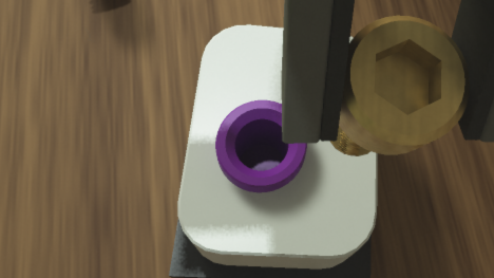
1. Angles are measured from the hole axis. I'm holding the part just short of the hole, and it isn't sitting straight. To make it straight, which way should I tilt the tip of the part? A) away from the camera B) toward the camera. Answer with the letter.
B
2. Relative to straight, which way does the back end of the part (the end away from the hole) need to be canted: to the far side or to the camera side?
Far side
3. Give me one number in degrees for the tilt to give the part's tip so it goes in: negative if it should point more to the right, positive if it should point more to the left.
-3°
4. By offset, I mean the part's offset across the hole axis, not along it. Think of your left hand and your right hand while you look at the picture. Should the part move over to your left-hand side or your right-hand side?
It should move over to the left-hand side.
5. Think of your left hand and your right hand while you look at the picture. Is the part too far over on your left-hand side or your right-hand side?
It's too far over on the right-hand side.
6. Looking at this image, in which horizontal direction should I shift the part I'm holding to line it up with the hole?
To the left.
